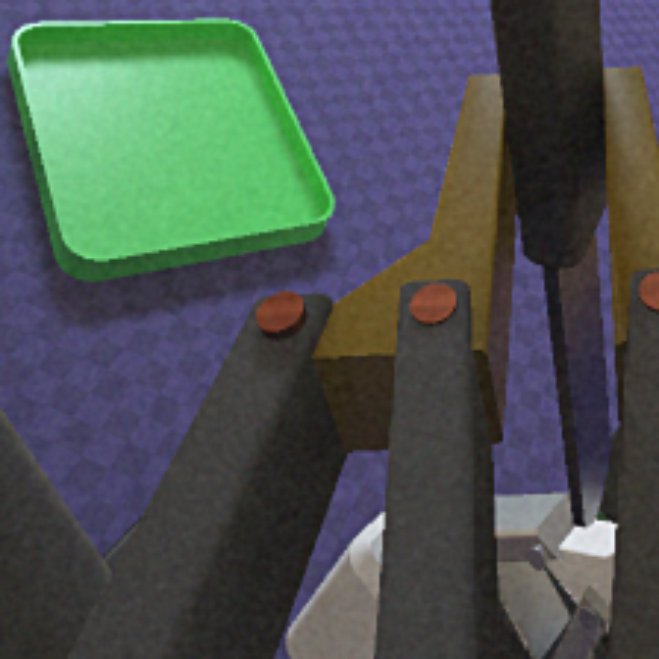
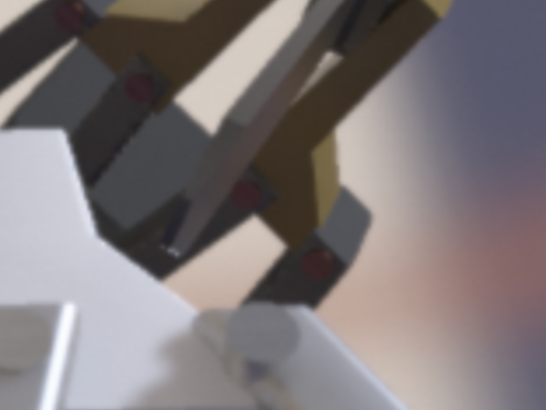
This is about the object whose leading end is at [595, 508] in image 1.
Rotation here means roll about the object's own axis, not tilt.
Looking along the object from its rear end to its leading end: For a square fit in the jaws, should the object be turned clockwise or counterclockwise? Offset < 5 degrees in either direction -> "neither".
counterclockwise
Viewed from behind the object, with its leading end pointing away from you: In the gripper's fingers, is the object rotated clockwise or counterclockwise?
clockwise
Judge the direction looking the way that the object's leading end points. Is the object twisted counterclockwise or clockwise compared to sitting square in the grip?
clockwise
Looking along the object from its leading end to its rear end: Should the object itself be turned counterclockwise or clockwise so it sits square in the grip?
clockwise
